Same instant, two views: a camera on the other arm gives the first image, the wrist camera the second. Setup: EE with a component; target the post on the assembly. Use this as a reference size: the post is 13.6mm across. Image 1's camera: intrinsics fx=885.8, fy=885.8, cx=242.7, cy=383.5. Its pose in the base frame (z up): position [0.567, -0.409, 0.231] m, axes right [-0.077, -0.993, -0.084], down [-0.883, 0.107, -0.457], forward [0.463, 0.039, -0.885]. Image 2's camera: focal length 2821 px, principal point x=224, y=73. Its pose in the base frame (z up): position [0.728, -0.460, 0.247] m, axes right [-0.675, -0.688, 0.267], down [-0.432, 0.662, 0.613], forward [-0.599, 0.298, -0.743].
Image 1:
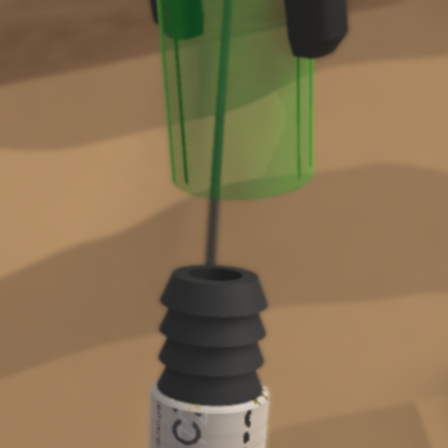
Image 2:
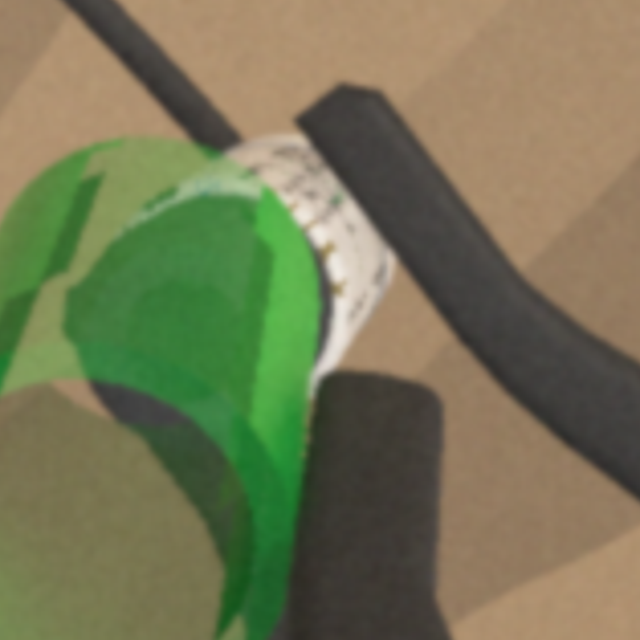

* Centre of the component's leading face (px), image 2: x=150, y=296

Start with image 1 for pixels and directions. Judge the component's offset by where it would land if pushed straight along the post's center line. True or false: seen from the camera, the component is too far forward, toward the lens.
False

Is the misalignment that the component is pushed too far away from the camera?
Yes
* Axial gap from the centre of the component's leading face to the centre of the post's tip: 12 mm

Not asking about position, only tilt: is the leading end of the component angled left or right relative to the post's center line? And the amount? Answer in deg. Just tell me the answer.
6 degrees right

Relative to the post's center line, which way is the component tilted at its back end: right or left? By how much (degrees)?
6 degrees left
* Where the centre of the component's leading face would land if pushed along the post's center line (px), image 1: x=237, y=270
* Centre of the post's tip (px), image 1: x=215, y=274
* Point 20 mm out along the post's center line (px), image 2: x=122, y=398
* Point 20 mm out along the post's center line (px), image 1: x=223, y=104
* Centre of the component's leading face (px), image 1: x=242, y=176

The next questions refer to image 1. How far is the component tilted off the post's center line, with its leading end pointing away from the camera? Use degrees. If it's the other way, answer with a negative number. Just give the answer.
11

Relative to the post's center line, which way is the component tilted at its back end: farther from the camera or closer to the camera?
Closer
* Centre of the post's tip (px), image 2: x=184, y=340
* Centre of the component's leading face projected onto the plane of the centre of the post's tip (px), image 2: x=184, y=270

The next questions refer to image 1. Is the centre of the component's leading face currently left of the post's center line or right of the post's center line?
Right

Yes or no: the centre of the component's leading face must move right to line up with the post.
No

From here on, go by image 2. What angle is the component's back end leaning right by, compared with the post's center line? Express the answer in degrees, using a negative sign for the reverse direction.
4
